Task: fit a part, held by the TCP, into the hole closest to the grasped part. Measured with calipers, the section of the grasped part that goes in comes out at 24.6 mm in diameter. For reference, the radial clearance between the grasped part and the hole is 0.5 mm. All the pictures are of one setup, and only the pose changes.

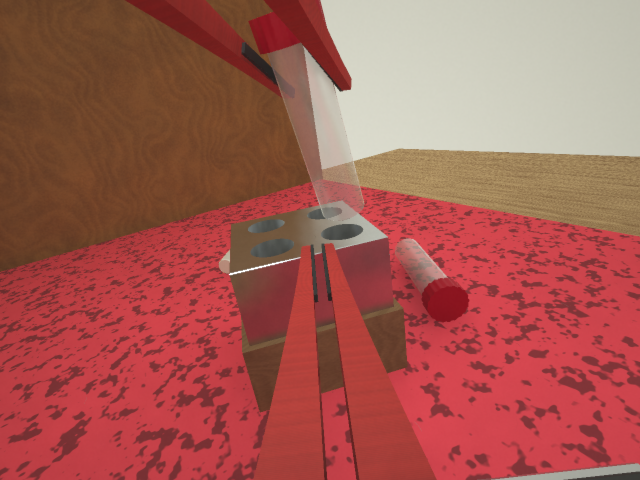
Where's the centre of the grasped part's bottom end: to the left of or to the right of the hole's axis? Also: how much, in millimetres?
2.7 mm right

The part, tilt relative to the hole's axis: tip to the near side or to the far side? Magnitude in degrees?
14 degrees to the far side
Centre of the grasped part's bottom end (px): (343, 209)
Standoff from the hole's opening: 13.9 mm

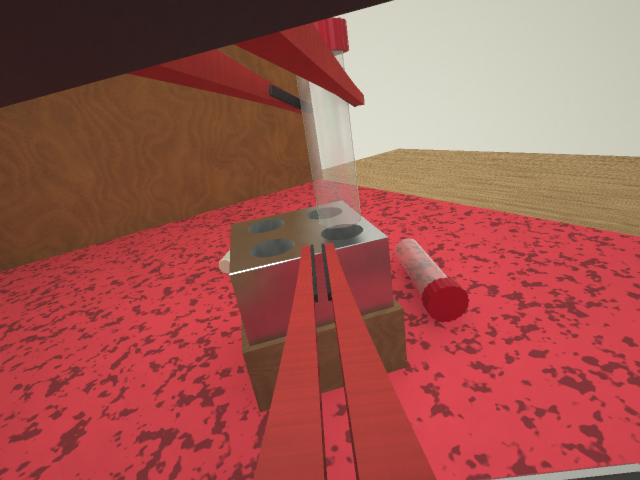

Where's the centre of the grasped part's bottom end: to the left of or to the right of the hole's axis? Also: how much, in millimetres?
0.0 mm

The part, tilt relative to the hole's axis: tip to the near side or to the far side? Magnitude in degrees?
0 degrees
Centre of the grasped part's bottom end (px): (340, 221)
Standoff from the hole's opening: 6.1 mm

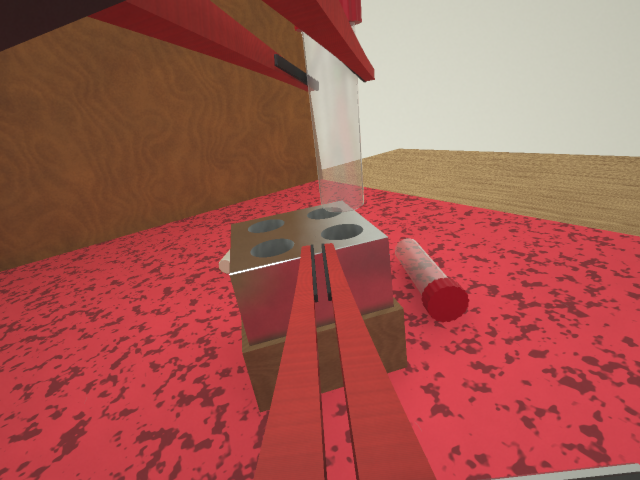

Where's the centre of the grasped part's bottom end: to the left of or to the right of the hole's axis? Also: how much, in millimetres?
2.5 mm right

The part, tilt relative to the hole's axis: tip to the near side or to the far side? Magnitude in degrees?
4 degrees to the far side
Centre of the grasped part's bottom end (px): (342, 205)
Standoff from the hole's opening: 16.5 mm

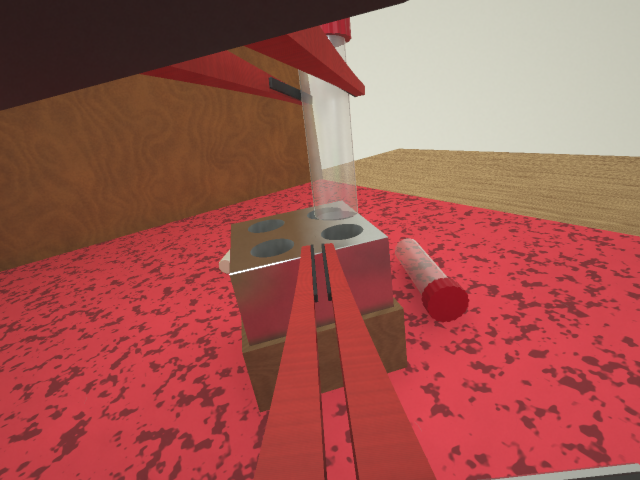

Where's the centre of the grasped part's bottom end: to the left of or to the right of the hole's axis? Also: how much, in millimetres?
1.7 mm left

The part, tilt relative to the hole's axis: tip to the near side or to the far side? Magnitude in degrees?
5 degrees to the near side
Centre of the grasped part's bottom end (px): (336, 215)
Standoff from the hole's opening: 12.3 mm

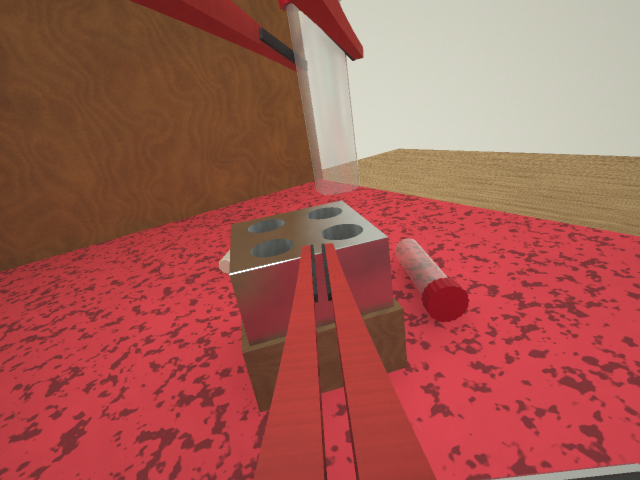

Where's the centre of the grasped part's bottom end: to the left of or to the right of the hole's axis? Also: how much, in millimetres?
1.3 mm right

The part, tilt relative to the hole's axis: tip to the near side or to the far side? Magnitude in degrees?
3 degrees to the far side
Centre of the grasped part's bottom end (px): (338, 188)
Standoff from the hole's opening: 26.8 mm

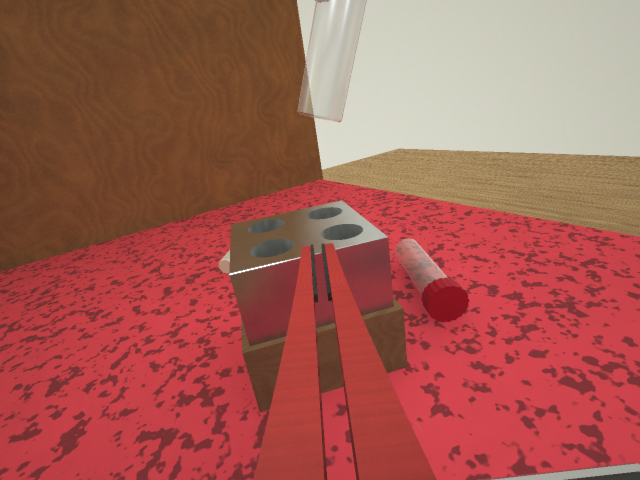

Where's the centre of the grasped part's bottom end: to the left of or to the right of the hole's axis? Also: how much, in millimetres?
3.7 mm left

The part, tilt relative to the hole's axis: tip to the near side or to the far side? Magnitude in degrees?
4 degrees to the near side
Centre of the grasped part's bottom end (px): (319, 118)
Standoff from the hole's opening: 64.5 mm

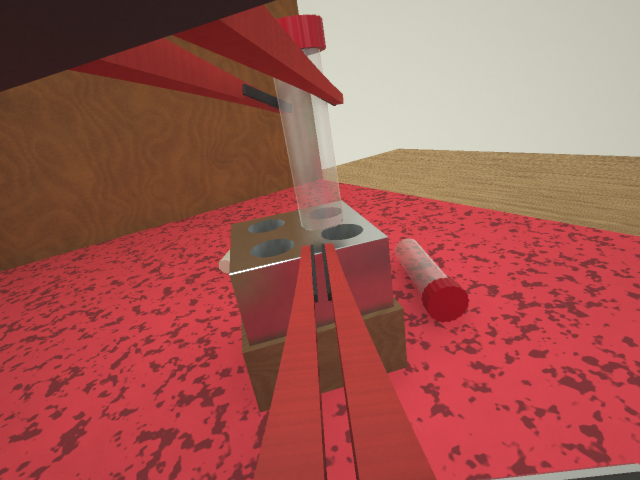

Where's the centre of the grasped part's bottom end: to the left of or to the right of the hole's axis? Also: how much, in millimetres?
10.4 mm left

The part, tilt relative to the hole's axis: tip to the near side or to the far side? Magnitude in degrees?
0 degrees
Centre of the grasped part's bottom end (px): (322, 223)
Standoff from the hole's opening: 8.1 mm

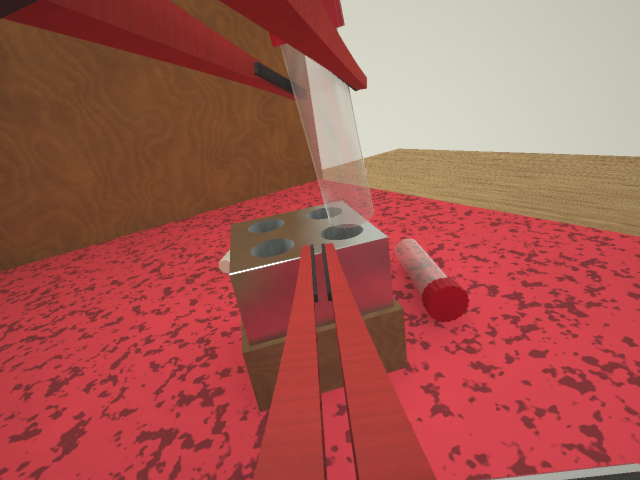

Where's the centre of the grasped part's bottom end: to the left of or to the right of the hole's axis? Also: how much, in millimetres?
6.5 mm right

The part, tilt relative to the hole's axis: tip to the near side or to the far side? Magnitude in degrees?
10 degrees to the far side
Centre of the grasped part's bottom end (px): (351, 217)
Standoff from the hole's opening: 12.4 mm
